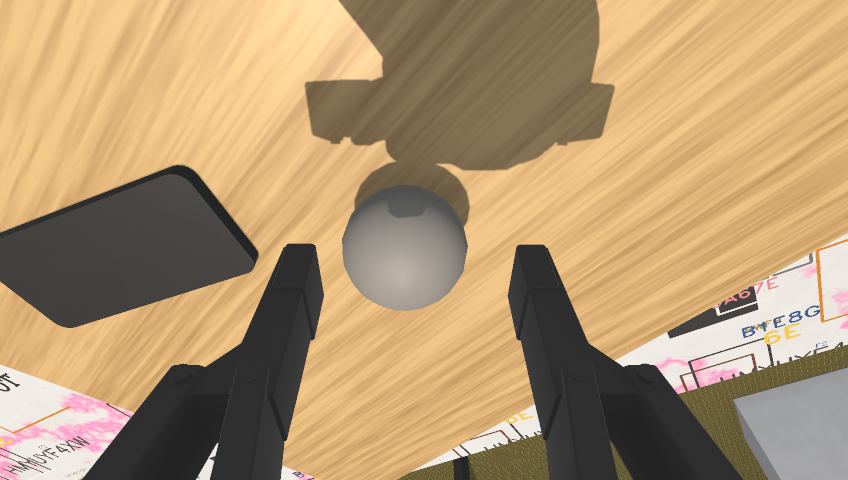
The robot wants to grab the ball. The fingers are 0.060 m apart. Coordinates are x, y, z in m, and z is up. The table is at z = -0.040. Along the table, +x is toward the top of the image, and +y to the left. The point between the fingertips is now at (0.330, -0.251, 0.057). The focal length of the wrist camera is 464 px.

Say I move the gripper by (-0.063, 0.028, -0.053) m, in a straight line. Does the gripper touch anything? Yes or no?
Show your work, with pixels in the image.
Path of the gripper's tip: (416, 271) to (360, 294)
Height above the table: 0.097 m to 0.044 m
After 0.067 m, a finger hits the ball at (438, 282).
Answer: Yes
